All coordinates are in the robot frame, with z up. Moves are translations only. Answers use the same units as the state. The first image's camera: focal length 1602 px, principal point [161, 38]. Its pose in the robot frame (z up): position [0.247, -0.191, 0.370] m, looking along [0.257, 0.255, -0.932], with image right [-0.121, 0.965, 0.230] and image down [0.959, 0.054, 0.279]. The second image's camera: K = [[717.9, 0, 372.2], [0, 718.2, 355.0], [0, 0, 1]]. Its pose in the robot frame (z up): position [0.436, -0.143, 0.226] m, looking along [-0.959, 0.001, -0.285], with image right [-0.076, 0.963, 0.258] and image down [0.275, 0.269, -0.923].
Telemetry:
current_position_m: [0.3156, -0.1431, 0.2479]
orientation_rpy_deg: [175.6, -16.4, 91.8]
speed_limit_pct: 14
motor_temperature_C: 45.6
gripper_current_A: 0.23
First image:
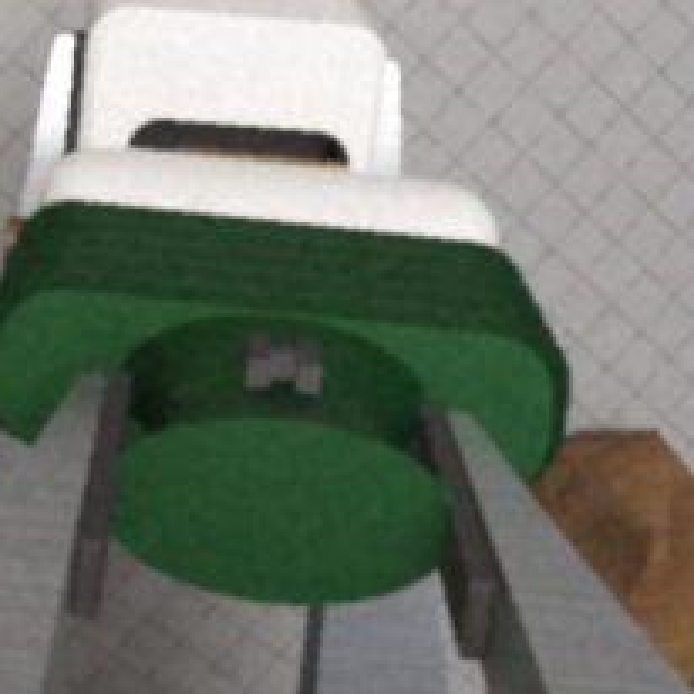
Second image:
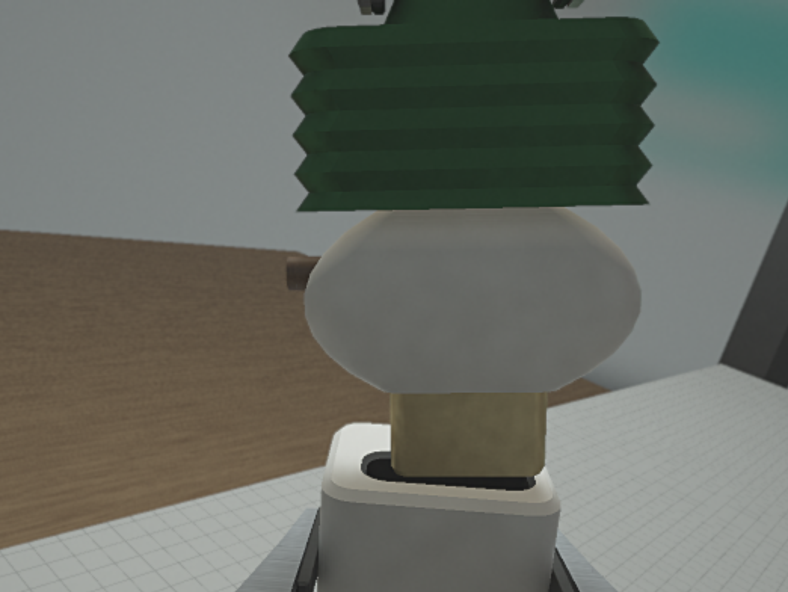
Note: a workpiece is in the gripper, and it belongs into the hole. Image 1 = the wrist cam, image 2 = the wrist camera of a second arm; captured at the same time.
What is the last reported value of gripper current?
0.23 A
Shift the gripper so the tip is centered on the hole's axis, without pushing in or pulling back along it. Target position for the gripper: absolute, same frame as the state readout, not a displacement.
[0.3142, -0.1462, 0.2473]
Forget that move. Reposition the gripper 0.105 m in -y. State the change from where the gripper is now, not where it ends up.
[0.0000, -0.1050, 0.0000]
